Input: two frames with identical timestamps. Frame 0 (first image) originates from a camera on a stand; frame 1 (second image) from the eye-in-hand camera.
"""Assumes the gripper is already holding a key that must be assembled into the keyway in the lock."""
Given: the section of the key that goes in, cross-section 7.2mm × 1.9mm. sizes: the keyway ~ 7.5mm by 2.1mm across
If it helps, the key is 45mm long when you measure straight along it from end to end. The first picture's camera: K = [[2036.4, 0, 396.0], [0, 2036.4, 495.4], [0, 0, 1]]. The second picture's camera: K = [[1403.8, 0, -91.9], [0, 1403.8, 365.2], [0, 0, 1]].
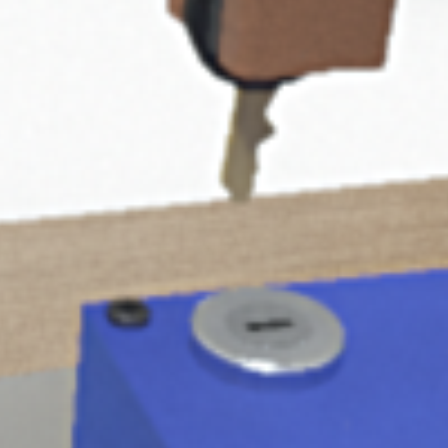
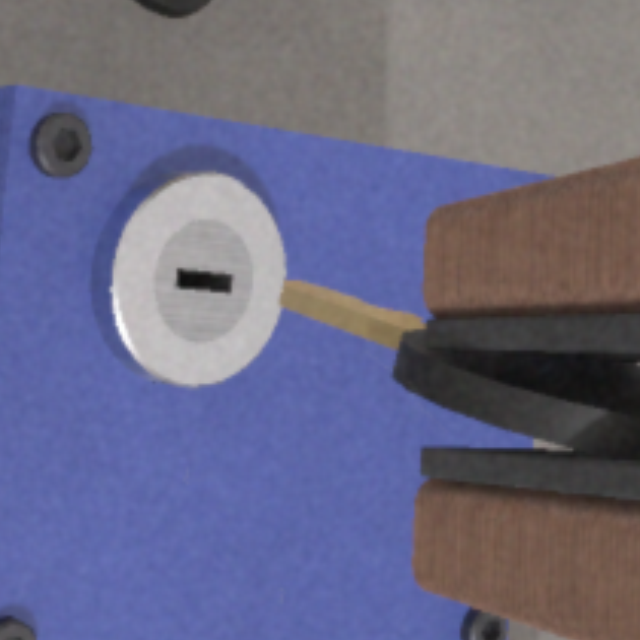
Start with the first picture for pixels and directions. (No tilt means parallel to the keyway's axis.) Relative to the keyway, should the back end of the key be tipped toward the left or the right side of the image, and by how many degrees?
Toward the left side, 3 degrees
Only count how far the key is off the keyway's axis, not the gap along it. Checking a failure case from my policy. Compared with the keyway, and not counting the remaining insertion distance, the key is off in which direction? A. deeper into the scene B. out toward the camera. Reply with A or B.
B
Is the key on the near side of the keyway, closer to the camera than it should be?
Yes
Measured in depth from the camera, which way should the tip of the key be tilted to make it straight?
Toward the camera
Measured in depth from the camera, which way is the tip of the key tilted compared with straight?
Away from the camera
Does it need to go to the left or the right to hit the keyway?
right
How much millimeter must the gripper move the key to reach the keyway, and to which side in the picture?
6.7 mm to the right
